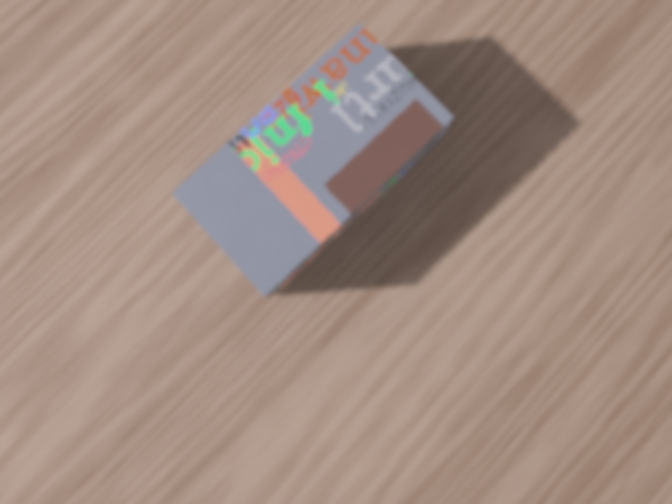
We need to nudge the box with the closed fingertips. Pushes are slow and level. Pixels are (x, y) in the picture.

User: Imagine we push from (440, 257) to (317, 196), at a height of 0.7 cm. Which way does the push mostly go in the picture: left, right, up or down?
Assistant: left

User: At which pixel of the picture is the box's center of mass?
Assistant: (316, 162)

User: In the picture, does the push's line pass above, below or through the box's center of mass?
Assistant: Below it

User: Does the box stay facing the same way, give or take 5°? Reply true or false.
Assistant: false
